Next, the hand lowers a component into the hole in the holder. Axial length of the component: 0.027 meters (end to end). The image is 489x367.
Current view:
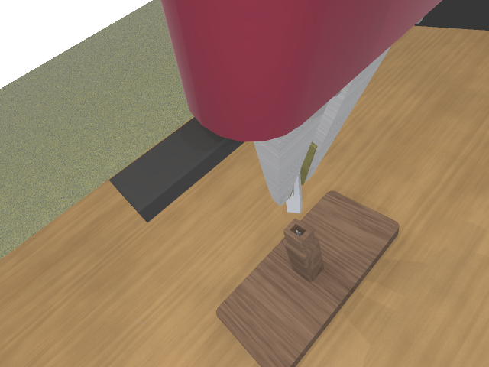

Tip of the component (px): (294, 210)
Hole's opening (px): (297, 230)
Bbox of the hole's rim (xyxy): [289, 223, 306, 237]
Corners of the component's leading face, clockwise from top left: (289, 206), (302, 208), (300, 214), (287, 212)
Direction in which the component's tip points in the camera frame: [0.15, 0.81, 0.56]
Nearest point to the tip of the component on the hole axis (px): (292, 208)
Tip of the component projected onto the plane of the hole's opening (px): (300, 231)
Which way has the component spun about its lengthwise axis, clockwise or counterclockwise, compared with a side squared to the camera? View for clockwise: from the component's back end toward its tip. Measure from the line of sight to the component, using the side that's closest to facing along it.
Clockwise
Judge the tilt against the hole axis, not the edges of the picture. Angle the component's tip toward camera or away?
away
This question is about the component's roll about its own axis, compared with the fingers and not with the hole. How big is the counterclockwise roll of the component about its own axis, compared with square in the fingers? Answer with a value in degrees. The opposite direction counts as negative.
+28
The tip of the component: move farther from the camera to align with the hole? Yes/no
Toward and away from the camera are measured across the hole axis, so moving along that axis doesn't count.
Yes
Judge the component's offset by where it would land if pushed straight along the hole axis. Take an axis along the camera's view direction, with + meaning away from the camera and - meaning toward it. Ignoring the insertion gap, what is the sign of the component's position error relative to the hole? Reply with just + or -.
-
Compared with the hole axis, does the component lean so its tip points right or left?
Left
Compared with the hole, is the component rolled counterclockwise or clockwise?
Counterclockwise
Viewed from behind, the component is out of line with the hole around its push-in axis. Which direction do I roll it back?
Clockwise
